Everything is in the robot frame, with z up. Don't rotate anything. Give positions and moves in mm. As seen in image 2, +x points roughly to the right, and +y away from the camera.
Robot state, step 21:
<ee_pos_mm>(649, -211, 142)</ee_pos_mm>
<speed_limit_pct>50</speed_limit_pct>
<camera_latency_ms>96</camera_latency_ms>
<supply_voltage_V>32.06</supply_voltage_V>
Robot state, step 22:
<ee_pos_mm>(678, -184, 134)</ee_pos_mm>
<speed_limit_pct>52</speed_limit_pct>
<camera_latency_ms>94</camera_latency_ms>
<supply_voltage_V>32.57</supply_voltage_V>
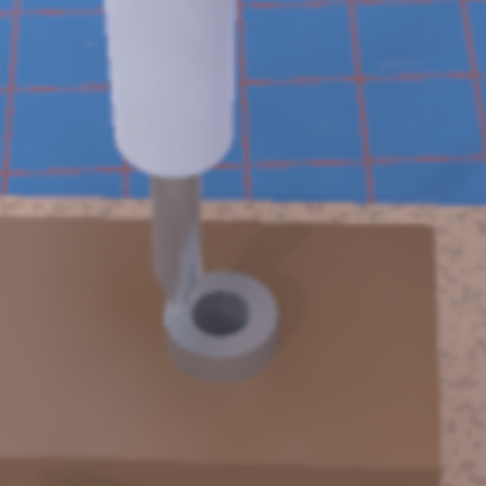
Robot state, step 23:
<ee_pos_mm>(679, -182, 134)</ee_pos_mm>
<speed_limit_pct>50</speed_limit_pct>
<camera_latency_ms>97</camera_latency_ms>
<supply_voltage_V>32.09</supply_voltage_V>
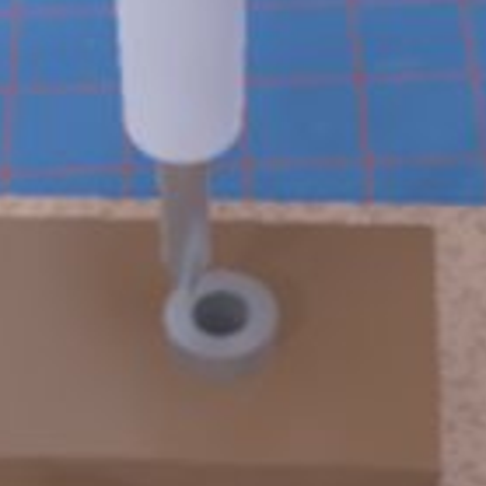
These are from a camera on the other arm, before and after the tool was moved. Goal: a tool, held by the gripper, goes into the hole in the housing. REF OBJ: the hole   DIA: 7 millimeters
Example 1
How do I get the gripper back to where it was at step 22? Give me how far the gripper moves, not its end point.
(-1, -2, 0)
